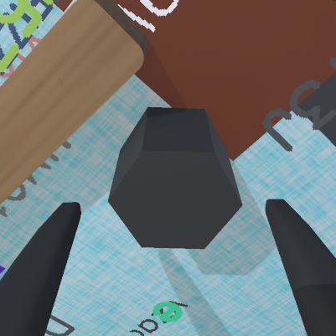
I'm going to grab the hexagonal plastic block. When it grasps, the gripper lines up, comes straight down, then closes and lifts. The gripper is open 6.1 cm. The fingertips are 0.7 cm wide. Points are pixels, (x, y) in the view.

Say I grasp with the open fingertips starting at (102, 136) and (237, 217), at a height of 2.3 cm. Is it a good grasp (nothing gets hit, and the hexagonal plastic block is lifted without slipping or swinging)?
Yes.
